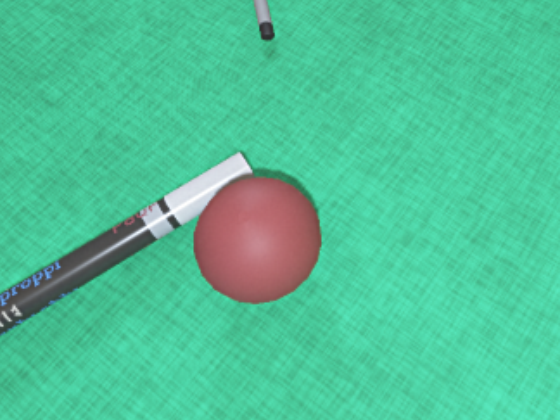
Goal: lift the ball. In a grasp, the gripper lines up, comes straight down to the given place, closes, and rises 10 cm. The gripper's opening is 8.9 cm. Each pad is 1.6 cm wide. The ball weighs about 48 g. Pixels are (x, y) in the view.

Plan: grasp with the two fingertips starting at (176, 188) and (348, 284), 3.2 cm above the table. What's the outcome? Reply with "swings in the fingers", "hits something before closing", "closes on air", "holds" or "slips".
holds
